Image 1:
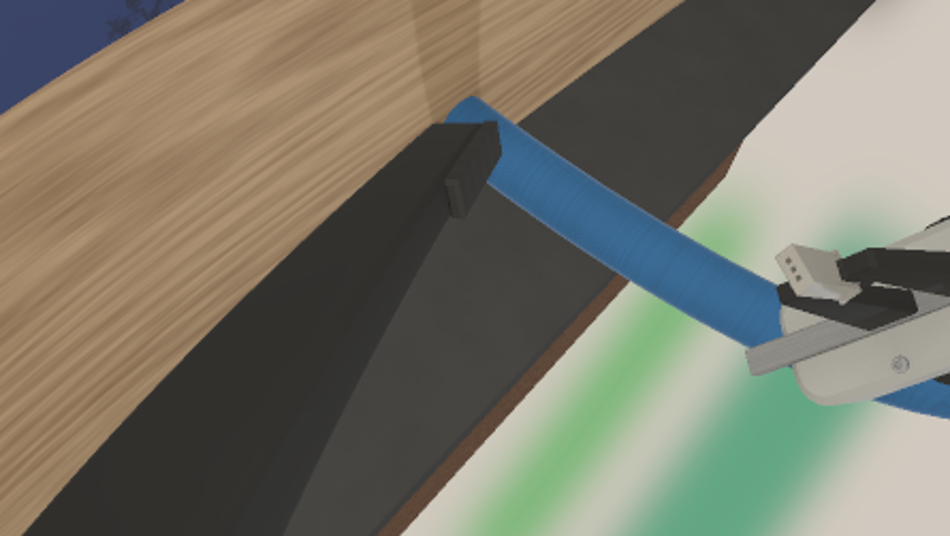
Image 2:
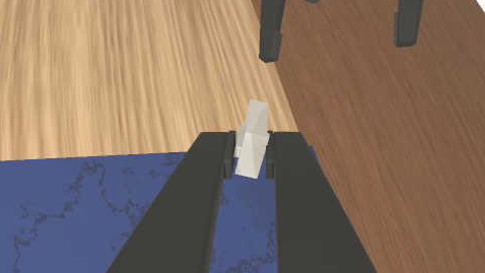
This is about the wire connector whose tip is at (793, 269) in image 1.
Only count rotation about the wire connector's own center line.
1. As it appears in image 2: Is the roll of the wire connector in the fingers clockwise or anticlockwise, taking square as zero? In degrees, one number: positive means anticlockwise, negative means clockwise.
-15
